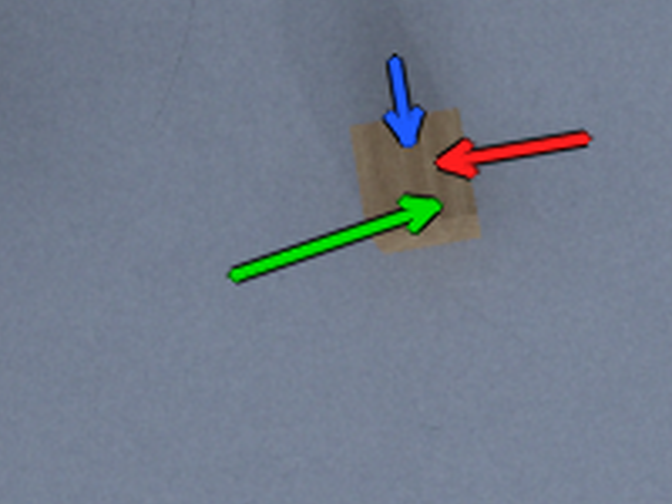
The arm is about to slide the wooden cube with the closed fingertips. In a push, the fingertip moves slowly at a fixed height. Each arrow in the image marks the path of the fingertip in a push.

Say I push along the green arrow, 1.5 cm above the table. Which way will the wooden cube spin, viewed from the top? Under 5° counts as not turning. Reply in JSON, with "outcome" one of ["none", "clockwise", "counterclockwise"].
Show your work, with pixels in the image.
The push goes from [235, 275] to [434, 205].
In the image, it goes mostly right.
The center of mass is at [419, 184].
The push's line passes below the center of mass.
Pushing right, below the center of mass, turns it counterclockwise.
Answer: {"outcome": "counterclockwise"}
